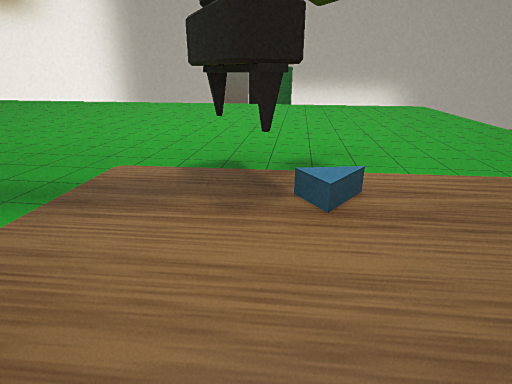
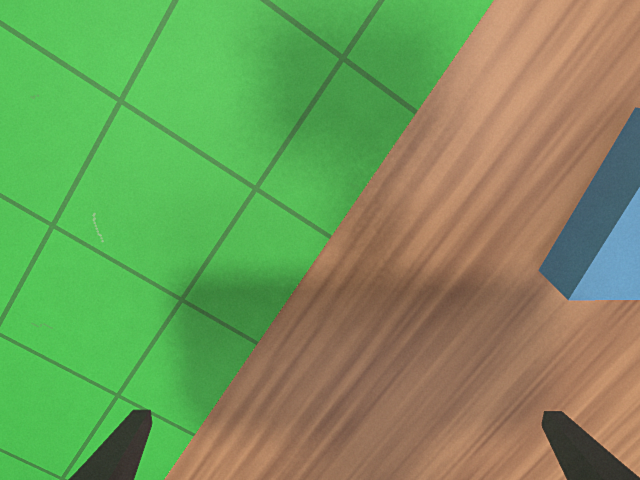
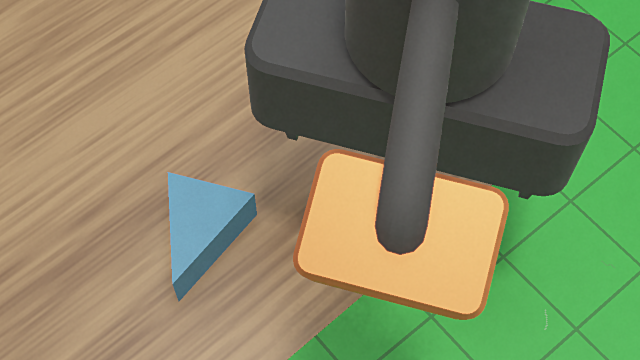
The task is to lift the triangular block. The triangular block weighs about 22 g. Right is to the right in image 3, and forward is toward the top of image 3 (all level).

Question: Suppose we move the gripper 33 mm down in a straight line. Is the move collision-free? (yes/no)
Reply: yes
